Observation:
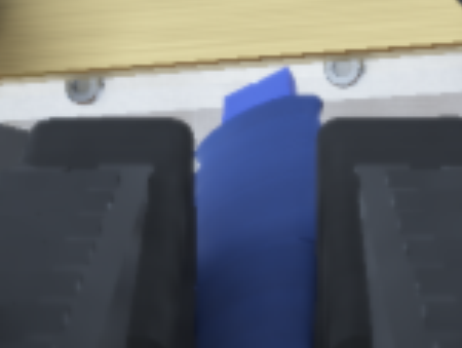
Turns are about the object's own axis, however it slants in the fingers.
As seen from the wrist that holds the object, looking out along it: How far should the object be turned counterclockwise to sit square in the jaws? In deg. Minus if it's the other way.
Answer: -28

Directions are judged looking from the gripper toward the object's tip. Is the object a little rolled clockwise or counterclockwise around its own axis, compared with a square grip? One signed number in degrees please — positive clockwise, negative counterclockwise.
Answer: -28

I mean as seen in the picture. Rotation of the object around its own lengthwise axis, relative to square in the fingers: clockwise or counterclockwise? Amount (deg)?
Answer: counterclockwise, 28°
